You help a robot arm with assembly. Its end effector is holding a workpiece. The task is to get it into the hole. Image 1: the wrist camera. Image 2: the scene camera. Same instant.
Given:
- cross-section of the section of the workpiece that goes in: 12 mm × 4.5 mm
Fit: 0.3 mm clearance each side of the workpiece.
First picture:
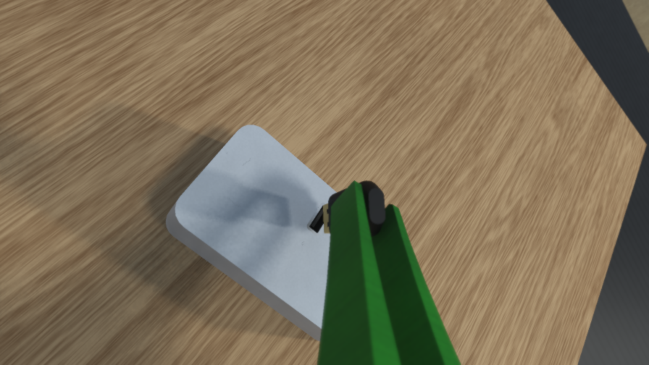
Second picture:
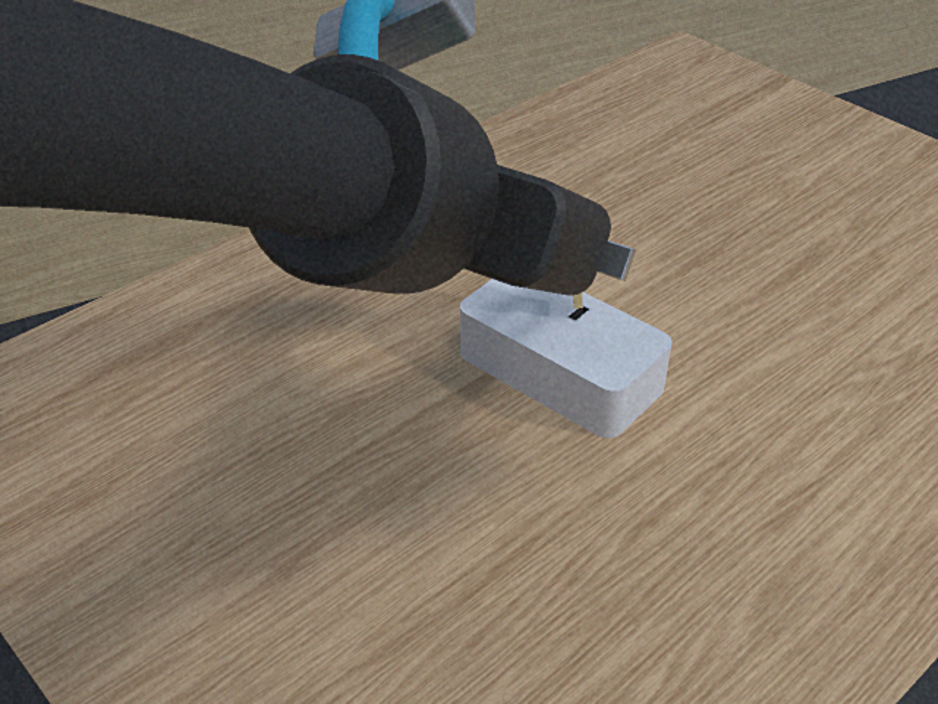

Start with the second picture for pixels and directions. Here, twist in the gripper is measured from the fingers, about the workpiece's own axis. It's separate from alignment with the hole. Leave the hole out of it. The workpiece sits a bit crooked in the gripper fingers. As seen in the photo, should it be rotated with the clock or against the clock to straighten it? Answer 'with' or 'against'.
with

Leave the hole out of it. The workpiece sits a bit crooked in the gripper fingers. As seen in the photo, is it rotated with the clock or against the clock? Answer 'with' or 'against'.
against

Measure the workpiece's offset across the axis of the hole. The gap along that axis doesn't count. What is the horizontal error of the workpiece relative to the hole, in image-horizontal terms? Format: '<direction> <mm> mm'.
left 0.8 mm

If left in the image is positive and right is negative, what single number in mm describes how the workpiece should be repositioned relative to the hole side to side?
-0.8 mm

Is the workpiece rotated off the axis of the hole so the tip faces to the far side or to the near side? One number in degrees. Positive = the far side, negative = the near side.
+3.9

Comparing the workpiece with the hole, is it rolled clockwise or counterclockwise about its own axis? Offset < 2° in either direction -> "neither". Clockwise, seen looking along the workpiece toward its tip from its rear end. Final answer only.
counterclockwise

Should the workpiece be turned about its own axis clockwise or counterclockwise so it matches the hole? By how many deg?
clockwise, 37.5°

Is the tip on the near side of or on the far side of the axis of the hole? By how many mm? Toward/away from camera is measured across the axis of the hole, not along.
near side, 1.5 mm

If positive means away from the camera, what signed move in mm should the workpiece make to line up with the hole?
+1.5 mm

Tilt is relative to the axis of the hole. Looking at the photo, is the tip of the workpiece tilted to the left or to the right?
To the right.

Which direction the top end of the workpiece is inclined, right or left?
It is inclined to the left.
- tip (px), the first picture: (328, 219)
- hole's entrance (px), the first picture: (320, 218)
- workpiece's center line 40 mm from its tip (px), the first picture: (369, 208)
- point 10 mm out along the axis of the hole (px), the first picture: (331, 215)
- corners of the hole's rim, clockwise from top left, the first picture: (323, 204), (331, 211), (317, 233), (308, 226)
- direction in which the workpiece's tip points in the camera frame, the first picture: [-0.32, 0.16, 0.93]
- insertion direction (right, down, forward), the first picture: [-0.46, 0.21, 0.86]
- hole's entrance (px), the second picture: (578, 313)
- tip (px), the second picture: (578, 300)
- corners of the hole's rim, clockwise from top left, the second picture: (567, 317), (581, 305), (589, 309), (575, 321)
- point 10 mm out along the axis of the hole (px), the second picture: (580, 297)
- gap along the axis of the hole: 9.2 mm
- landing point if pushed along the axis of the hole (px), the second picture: (576, 314)
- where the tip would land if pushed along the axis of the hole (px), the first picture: (318, 222)
